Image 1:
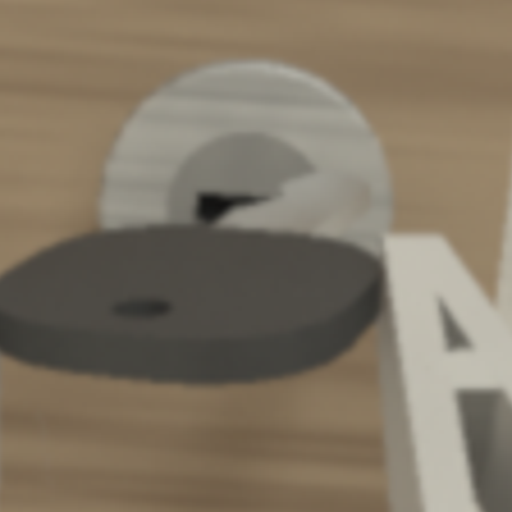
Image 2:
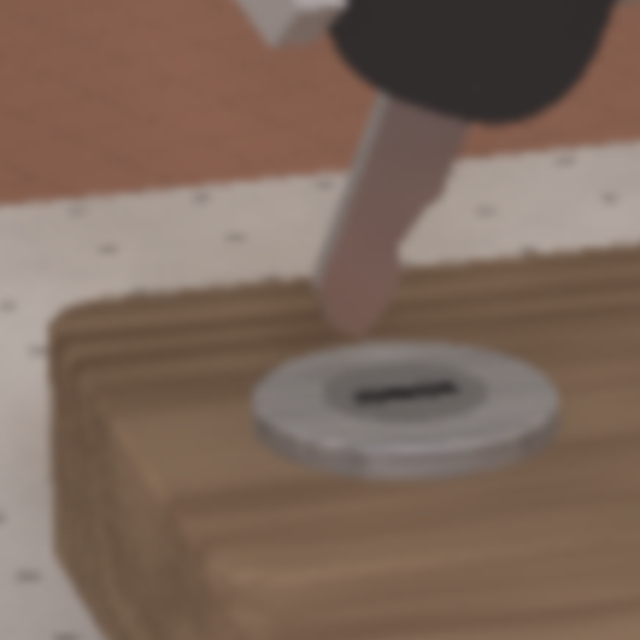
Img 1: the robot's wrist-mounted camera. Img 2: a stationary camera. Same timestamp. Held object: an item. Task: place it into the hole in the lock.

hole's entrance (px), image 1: x=246, y=210
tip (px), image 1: x=334, y=184
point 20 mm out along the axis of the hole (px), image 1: x=256, y=271
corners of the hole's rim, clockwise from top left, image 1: x=196, y=191, x=298, y=198, x=295, y=229, x=194, y=222
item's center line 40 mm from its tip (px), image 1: x=145, y=329
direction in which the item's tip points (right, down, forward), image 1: [0.37, -0.27, 0.89]
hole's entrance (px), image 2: x=405, y=393
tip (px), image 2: x=344, y=330
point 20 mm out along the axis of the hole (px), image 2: x=402, y=171
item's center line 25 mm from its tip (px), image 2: x=446, y=54
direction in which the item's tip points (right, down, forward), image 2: [-0.34, 0.94, 0.08]
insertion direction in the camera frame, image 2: [0.02, 0.97, 0.24]
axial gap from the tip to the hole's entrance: 8 mm
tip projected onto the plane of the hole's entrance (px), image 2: x=345, y=420
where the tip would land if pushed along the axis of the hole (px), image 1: x=326, y=163
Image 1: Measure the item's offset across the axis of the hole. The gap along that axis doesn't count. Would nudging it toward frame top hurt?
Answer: Yes
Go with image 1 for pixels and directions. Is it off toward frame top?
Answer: Yes
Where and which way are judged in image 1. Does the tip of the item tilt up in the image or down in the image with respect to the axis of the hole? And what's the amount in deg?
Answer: up, 1°
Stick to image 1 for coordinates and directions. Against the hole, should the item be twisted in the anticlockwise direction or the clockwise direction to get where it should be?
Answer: clockwise
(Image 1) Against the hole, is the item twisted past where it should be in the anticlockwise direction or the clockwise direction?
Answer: anticlockwise
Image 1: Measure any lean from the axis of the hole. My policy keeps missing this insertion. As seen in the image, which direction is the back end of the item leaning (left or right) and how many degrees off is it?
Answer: Left, 23 degrees
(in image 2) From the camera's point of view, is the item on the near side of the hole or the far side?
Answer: The near side.
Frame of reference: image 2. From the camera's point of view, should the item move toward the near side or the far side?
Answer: Toward the far side.
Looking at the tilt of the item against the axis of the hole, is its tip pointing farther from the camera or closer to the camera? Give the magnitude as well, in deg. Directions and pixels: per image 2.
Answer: closer, 10°
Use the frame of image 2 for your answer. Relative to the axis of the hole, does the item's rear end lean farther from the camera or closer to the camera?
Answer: farther
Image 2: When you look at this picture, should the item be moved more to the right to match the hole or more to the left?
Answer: right
